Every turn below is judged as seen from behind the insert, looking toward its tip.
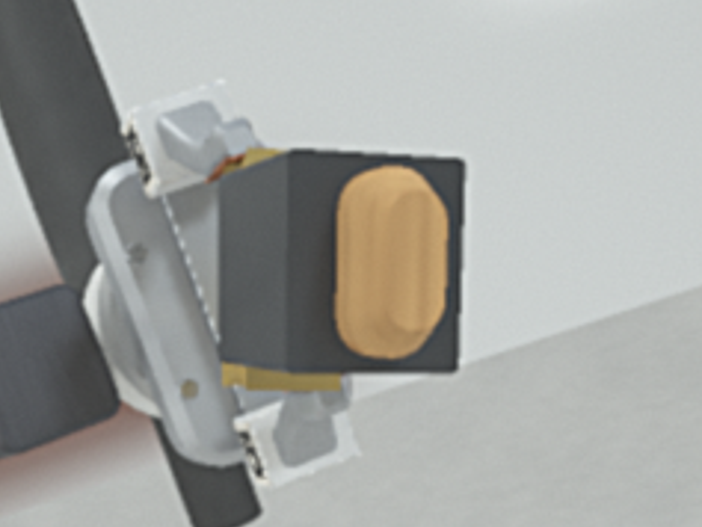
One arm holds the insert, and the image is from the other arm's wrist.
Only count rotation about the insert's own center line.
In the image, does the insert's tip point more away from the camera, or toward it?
Toward
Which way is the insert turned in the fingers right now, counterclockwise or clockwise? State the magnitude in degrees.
20 degrees counterclockwise
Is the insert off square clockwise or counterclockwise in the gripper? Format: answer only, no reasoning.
Counterclockwise
